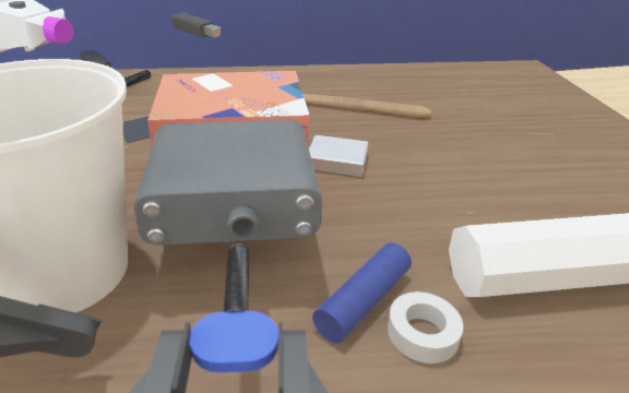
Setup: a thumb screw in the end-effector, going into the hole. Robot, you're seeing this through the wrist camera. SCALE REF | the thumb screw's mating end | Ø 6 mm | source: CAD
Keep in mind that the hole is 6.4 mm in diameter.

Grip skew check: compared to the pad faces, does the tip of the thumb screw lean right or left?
left

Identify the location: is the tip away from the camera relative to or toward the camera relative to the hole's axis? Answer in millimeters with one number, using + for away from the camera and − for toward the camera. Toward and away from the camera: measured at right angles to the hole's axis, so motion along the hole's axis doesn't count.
1.4

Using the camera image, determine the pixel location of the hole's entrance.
[243, 227]

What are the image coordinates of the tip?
[238, 251]

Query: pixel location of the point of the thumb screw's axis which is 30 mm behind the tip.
[234, 340]

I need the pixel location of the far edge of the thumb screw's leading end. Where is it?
[238, 259]

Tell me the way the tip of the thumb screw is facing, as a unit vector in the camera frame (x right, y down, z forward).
[-0.04, -0.49, 0.87]

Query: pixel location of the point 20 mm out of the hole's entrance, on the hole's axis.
[244, 276]

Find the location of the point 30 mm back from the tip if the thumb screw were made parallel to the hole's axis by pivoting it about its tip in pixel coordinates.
[239, 341]

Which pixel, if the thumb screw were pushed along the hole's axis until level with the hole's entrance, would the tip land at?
[238, 231]

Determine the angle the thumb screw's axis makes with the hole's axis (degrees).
2°
